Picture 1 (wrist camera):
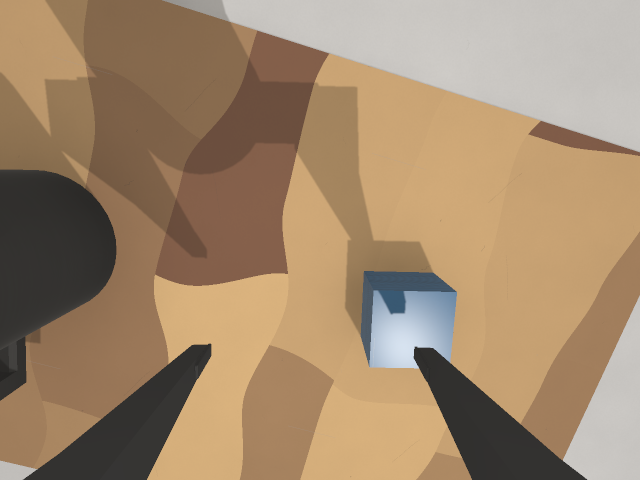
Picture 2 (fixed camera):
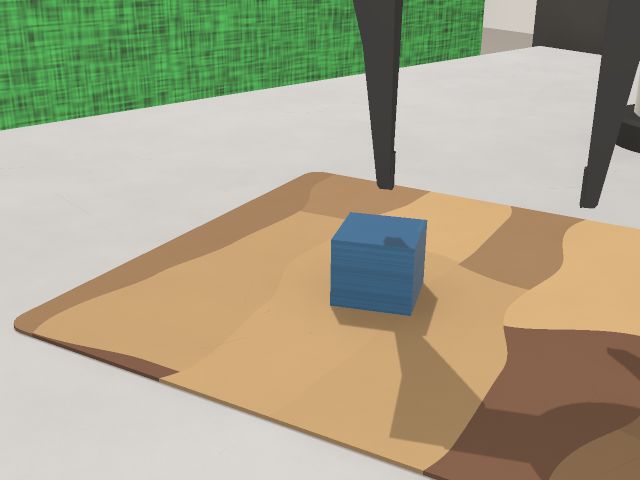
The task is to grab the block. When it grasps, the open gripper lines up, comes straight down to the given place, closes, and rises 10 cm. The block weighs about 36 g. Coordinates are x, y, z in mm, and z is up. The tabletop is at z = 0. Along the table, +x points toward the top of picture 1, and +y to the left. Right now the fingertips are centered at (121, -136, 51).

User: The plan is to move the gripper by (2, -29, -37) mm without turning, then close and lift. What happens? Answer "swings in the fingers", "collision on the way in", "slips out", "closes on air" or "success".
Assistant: success
